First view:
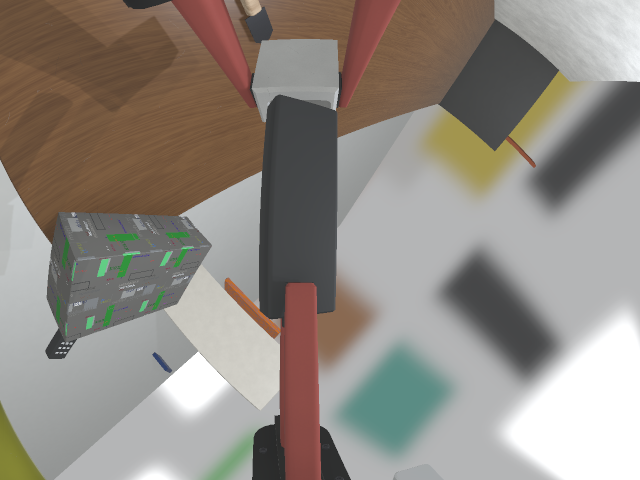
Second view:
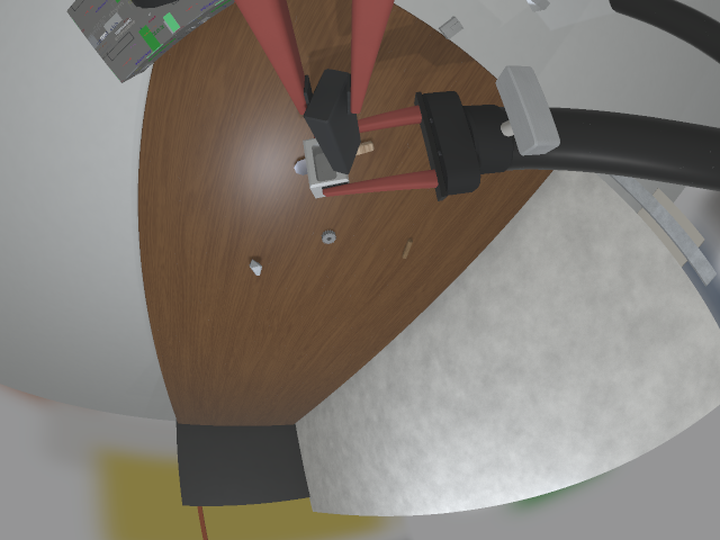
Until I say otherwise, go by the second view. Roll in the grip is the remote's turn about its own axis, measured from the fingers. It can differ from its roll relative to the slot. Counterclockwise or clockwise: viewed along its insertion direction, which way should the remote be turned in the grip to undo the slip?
It should be turned counterclockwise in the grip.
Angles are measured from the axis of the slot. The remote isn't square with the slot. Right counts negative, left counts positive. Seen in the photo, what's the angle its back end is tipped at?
6°
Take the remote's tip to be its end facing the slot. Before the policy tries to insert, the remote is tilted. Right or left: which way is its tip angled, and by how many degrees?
Right, 6 degrees
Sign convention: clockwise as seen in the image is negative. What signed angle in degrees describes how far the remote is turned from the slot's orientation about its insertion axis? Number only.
-29
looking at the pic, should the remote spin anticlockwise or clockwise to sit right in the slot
anticlockwise
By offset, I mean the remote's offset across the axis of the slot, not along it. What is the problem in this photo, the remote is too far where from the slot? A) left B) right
B
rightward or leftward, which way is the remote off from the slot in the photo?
rightward
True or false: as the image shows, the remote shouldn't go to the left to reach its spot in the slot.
False
